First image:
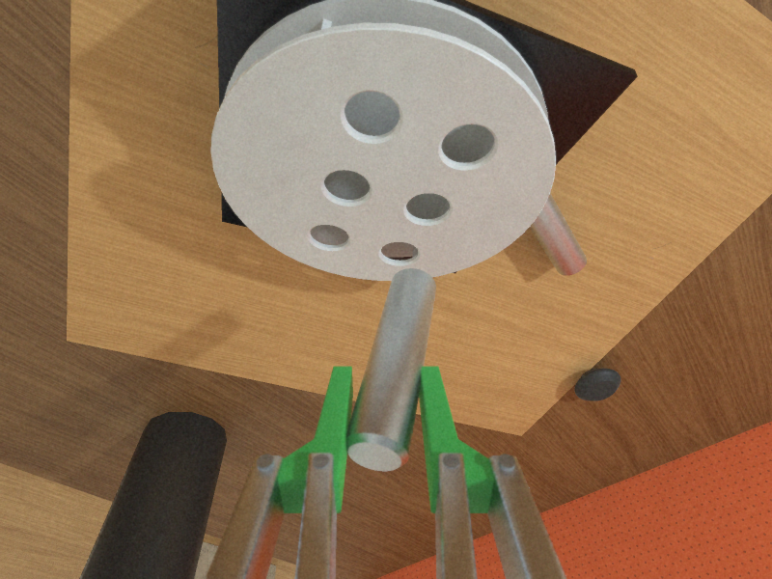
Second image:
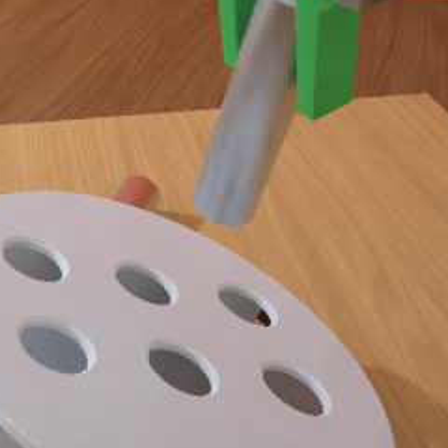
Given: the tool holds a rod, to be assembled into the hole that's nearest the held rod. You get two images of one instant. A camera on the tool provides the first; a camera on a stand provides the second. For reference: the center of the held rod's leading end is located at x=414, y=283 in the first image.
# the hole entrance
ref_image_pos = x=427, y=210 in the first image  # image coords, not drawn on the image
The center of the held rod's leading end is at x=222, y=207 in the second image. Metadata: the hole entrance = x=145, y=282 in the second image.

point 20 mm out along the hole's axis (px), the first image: x=428, y=243
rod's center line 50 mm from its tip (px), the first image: x=395, y=367
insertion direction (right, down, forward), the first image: [0.04, -0.87, 0.50]
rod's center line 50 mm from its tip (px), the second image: x=265, y=88
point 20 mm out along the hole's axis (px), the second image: x=169, y=233
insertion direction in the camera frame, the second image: [-0.36, 0.88, 0.31]
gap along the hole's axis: 35 mm
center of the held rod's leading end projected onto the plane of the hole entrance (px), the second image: x=179, y=292
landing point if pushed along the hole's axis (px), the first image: x=414, y=224

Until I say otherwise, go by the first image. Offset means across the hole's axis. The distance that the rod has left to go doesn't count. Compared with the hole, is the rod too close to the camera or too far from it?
Too far

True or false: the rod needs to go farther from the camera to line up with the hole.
False

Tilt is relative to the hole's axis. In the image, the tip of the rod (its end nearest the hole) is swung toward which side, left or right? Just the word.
right

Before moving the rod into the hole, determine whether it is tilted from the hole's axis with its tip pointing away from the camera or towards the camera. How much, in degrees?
away, 20°

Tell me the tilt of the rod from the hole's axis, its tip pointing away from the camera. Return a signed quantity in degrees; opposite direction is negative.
20
